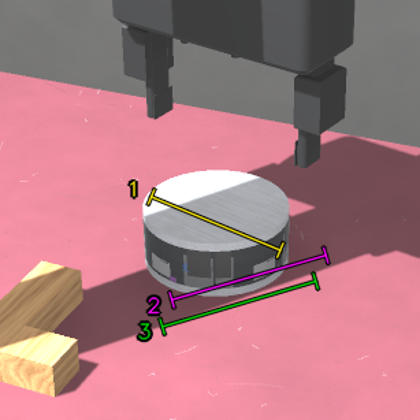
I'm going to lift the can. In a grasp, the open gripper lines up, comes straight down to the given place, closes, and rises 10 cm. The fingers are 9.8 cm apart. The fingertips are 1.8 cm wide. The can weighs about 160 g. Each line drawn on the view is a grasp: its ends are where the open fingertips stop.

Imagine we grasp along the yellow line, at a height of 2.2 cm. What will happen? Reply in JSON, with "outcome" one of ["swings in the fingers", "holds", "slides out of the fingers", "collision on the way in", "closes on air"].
{"outcome": "holds"}
